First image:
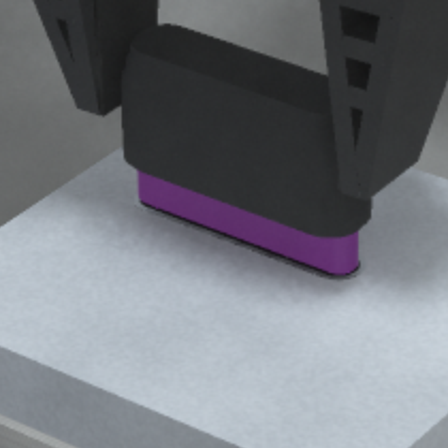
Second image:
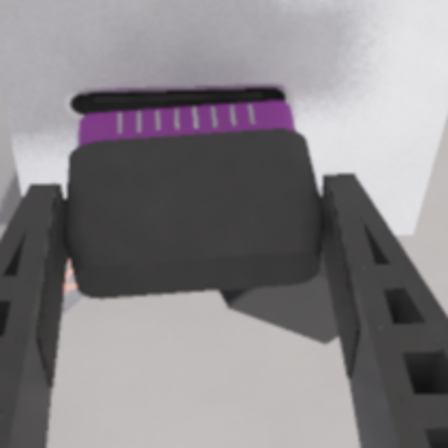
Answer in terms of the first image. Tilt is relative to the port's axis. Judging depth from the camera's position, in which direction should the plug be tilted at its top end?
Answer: Away from the camera's position

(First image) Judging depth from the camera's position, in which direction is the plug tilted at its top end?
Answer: Toward the camera's position

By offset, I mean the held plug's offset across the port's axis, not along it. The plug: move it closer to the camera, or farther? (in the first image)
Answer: Farther

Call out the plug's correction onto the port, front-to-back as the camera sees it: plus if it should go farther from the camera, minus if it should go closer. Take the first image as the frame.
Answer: +2 mm

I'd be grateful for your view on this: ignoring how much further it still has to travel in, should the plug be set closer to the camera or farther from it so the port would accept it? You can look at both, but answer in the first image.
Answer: farther

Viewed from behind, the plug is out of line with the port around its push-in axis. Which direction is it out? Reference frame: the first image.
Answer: Counterclockwise

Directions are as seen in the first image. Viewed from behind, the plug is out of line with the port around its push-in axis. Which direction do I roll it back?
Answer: Clockwise
